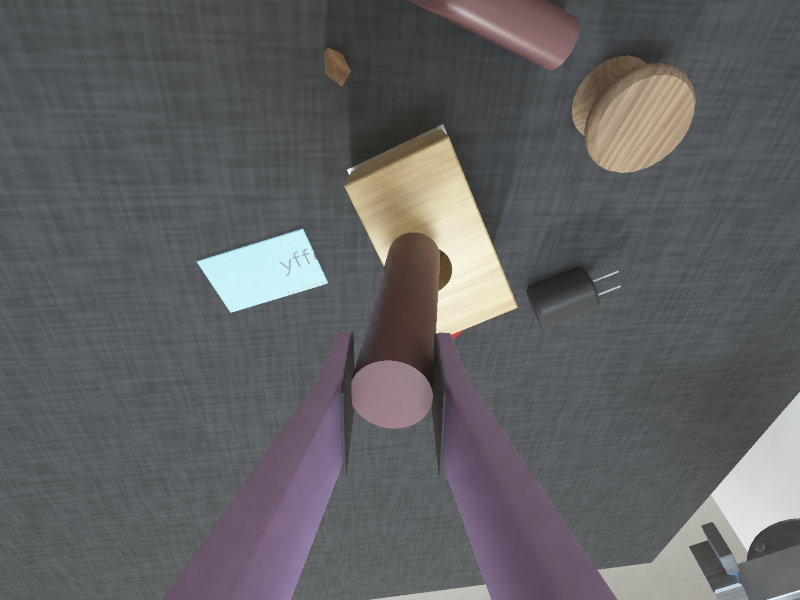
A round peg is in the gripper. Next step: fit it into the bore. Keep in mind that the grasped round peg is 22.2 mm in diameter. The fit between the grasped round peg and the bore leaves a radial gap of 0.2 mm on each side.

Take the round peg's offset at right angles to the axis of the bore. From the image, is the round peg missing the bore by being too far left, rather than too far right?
Yes
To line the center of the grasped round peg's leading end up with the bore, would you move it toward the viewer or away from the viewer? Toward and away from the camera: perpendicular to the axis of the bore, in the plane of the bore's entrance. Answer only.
Away
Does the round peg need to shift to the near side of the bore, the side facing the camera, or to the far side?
far
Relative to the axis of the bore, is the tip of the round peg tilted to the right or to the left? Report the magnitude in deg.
6° right
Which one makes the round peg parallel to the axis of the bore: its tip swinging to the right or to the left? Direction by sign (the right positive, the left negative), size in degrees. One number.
-6
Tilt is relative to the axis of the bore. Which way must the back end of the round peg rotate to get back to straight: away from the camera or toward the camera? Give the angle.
Toward the camera, 4°
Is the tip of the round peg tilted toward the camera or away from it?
toward
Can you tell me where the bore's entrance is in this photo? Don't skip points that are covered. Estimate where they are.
[427, 270]
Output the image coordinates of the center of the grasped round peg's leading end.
[414, 256]
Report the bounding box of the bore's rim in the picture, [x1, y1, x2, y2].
[402, 246, 452, 293]
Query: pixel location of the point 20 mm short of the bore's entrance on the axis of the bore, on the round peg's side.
[429, 286]
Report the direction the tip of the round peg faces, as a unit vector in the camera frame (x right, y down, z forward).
[0.09, -0.45, 0.89]
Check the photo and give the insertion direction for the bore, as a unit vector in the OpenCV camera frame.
[0.00, -0.38, 0.92]
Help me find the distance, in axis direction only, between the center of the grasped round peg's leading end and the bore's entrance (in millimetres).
11.5
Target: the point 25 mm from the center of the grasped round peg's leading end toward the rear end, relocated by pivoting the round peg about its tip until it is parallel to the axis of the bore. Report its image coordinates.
[416, 277]
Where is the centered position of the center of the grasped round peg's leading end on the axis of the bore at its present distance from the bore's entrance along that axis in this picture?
[428, 279]
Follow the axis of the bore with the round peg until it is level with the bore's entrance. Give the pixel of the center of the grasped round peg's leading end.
[413, 249]
